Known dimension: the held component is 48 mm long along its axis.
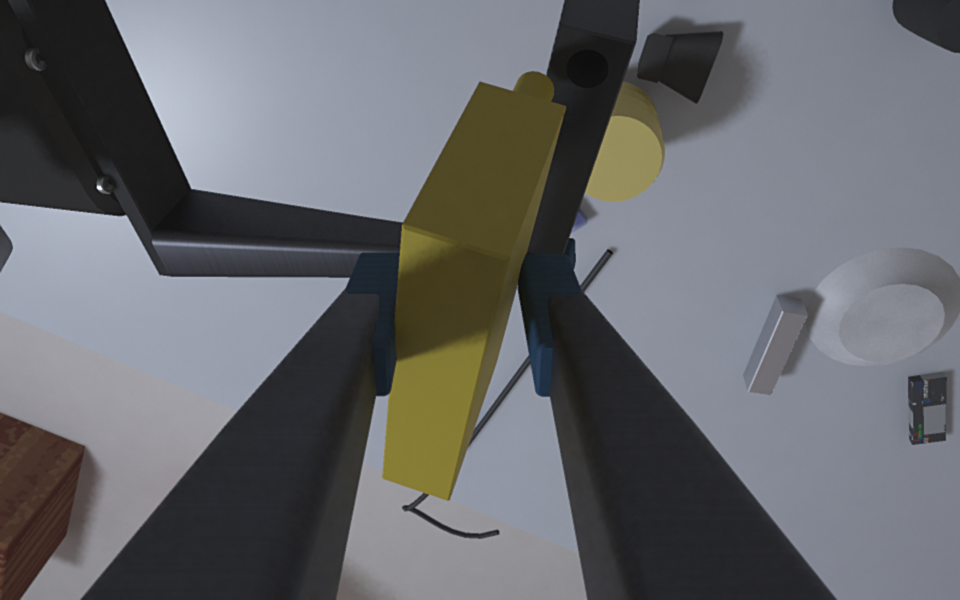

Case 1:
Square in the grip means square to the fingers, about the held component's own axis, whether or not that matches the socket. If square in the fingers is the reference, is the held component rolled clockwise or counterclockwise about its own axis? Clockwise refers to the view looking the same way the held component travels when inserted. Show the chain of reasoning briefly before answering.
Across its leading end, its midline runs from (495, 190) to (526, 199)
Square in the fingers, that would run from (495, 192) to (527, 198)
So it's rolled about 7° clockwise
Answer: clockwise
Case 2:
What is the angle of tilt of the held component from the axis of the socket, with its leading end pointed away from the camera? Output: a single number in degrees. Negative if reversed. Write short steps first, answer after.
If it were straight, the held component would be seen about 39° from end-on
It's seen about 41° from end-on
Its tail end leans 41 - 39 = 2° away from the camera, so its leading end points towards the camera
Answer: -2
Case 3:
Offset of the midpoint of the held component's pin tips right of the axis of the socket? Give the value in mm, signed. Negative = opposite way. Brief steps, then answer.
Leading end at (511, 195), socket at (554, 179)
Gap along the axis ≈ 4.9 mm
Pushed straight in, it lands at (515, 179)
Its miss has a component of 38.5 px left
Scale that way ≈ 5.13 px/mm
Offset = 38.5 / 5.13 = 7.5 mm
Answer: -7.5
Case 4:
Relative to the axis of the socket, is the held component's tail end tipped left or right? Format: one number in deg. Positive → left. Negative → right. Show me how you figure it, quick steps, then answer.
Leading end at (511, 195)
30 mm back along its center line: (466, 306)
If it were straight, that would be at (483, 308)
The difference has a component of 17.1 px left
At about 6.08 px/mm, that's 17.1 / 6.08 = 2.8 mm
Its tail end leans asin(2.8 / 30) = 5° that way, so its leading end points right
Answer: 5
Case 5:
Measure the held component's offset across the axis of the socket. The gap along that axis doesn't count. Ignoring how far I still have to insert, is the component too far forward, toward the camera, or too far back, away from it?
It's too far back.
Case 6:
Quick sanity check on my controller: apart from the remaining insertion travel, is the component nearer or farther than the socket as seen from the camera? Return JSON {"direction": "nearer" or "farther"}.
{"direction": "farther"}
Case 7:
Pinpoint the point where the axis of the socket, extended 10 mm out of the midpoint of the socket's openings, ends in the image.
(548, 212)
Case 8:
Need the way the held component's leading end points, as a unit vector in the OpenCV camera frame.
[0.28, -0.71, 0.65]
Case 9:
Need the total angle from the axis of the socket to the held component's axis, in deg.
5°
